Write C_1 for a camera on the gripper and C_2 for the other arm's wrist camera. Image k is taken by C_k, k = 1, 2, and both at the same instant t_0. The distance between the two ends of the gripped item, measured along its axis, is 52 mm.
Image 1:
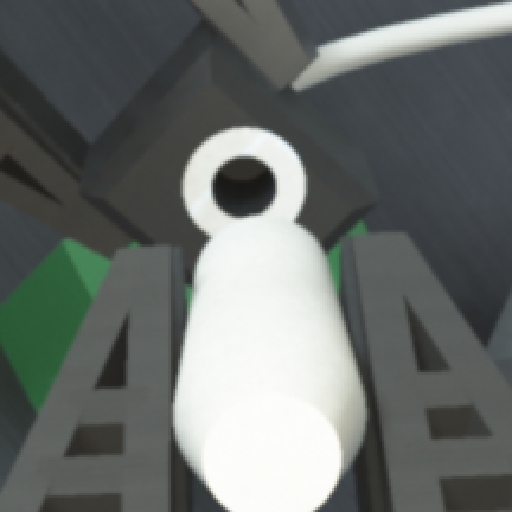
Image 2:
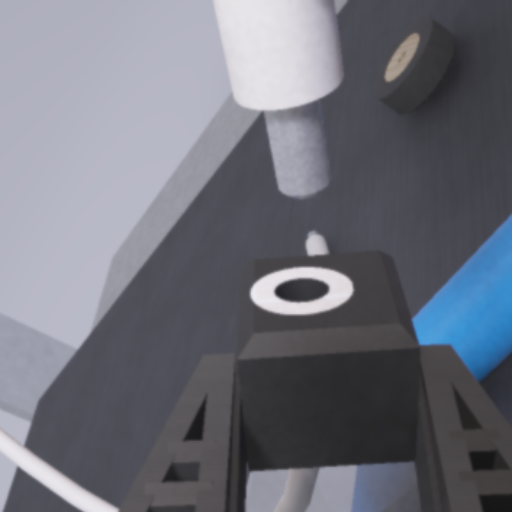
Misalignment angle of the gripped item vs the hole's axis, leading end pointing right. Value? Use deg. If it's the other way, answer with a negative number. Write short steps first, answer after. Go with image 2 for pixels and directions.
Leading end at (306, 189)
10 mm back along its center line: (289, 94)
If it were straight, that would be at (301, 88)
The difference has a component of 11.8 px left
At about 10.42 px/mm, that's 11.8 / 10.42 = 1.1 mm
Its back end leans asin(1.1 / 10) = 6° that way, so its leading end points right
Answer: 6
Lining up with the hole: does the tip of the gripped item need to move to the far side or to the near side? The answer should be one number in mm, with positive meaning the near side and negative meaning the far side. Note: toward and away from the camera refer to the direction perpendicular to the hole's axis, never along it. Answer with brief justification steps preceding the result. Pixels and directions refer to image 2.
Image 2: leading end at (306, 189), hole at (301, 290)
Image 1: leading end at (261, 255), hole at (244, 187)
Let g be the gap along the axis, d the offset away from image 2's camera, and s the offset to the right in image 2
s ≈ 0.9 mm
In image 2 it looks 10.2 mm out along the axis: 0.9 g + 0.44 d = 10.2
In image 1 it looks 1.1 mm across the axis (right is positive): 0.67 d - 0.74 s = 1.1
Solving: g = 10.0 mm, d = 2.6 mm
Answer: 2.6
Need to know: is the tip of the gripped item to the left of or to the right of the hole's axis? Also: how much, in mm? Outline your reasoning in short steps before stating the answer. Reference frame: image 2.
Leading end at (306, 189), hole at (301, 290)
Gap along the axis ≈ 10.1 mm
Pushed straight in, it lands at (310, 278)
Its miss has a component of 8.7 px right
Scale that way ≈ 9.18 px/mm
Offset = 8.7 / 9.18 = 0.9 mm
Answer: Right, 0.9 mm
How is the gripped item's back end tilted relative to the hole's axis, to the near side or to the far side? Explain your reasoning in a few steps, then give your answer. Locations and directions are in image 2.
If it were straight, the gripped item would be seen about 70° from end-on
It's seen about 62° from end-on
Its back end leans 70 - 62 = 8° to the near side, so its leading end points to the far side
Answer: Near side
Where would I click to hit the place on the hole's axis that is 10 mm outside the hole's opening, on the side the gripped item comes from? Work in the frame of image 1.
(246, 226)
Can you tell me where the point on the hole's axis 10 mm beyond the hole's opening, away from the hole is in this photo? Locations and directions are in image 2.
(297, 200)
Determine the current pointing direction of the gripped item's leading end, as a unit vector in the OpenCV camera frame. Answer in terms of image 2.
[0.19, 0.71, 0.68]
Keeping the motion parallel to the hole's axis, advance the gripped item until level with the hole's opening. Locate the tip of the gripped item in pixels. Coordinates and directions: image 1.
(257, 214)
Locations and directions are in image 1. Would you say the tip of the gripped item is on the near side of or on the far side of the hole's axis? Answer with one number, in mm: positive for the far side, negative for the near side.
2.6
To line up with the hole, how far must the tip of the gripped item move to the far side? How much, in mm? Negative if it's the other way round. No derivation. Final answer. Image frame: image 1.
-2.6
